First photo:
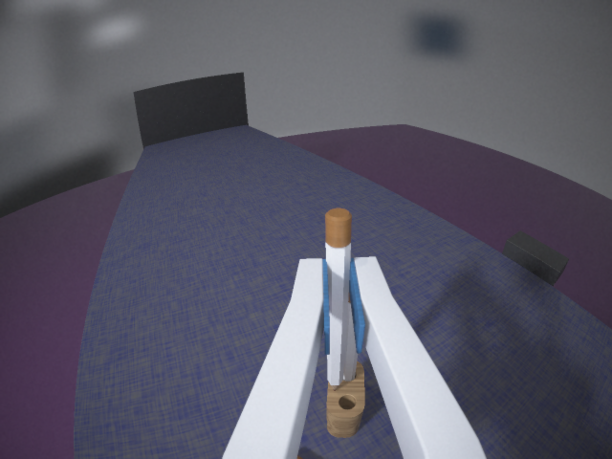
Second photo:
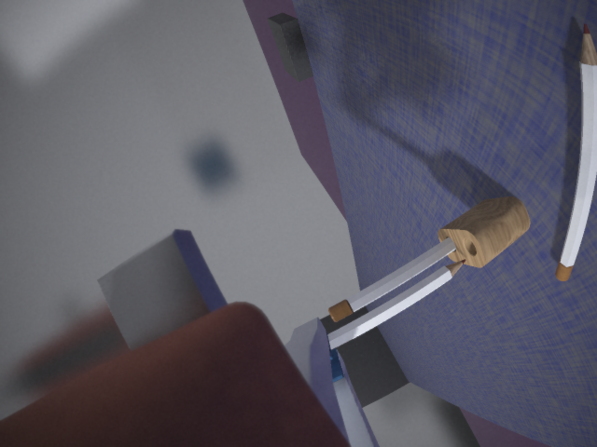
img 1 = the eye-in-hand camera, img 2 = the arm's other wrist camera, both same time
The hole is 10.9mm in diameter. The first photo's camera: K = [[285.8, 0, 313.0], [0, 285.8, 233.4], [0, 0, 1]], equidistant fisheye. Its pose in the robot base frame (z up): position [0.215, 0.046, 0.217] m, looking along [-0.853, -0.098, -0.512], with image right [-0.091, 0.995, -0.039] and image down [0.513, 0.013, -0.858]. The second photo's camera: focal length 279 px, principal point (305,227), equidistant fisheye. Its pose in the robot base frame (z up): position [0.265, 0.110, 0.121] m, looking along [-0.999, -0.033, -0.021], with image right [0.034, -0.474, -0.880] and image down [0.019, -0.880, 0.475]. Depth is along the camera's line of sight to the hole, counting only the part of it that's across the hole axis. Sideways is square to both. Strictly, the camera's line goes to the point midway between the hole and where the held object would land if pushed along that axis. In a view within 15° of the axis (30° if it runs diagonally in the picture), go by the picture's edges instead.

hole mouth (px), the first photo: (347,401)
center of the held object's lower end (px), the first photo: (334,390)
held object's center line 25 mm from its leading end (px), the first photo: (335,371)
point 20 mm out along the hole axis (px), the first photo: (349,387)
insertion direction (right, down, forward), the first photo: [0.04, 0.86, 0.51]
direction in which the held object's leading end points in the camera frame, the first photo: [0.04, 0.86, 0.51]
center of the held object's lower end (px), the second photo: (465,259)
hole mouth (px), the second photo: (469,247)
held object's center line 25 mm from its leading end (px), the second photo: (433,281)
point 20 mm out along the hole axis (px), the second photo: (443,265)
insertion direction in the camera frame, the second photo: [0.88, -0.47, 0.02]
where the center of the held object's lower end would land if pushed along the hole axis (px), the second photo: (467,258)
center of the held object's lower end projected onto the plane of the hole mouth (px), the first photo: (334,391)
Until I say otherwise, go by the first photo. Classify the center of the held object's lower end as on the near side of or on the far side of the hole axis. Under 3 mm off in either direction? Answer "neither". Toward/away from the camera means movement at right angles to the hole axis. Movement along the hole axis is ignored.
far side
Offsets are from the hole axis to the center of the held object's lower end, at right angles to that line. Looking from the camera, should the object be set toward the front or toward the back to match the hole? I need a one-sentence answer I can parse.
It should be set toward the front.
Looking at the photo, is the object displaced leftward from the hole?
Yes
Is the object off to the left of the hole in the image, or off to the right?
It's off to the left.
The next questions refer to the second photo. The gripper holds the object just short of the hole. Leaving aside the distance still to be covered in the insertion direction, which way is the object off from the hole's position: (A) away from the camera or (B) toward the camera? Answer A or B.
A
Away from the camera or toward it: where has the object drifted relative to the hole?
Away from it
